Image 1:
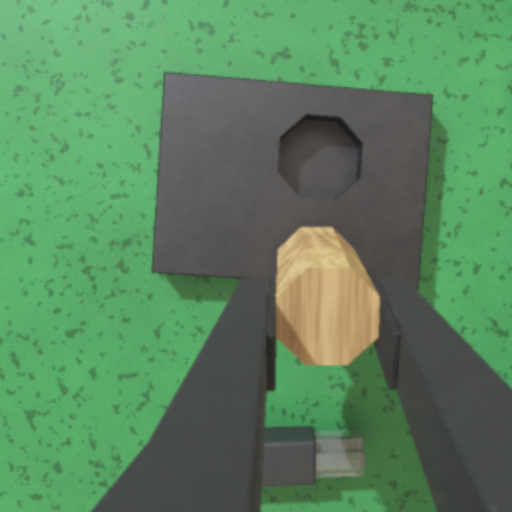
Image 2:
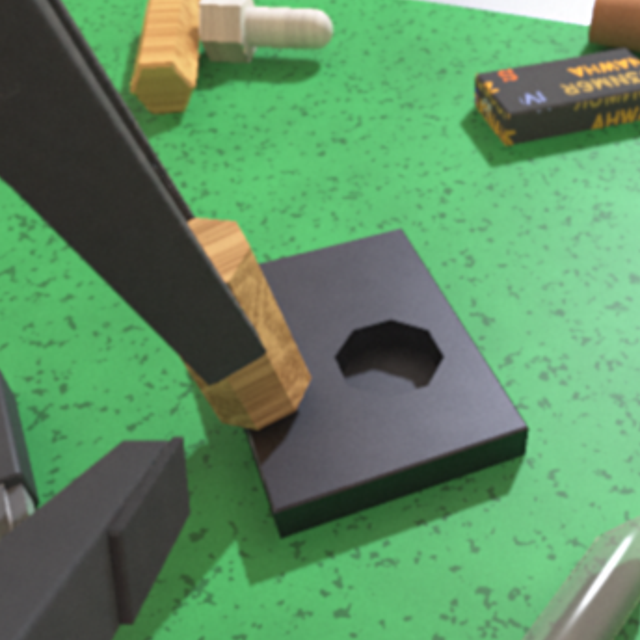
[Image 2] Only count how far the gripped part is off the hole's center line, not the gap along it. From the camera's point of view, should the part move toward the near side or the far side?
Toward the far side.
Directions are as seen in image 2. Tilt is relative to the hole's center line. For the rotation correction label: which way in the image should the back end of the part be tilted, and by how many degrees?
Right, 11°
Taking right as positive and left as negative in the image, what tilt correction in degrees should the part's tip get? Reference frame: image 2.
-11°
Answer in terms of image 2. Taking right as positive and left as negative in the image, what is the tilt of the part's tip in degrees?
11°
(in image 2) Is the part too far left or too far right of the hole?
left
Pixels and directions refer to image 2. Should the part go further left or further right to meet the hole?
right
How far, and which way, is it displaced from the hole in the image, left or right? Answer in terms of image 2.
31 mm left
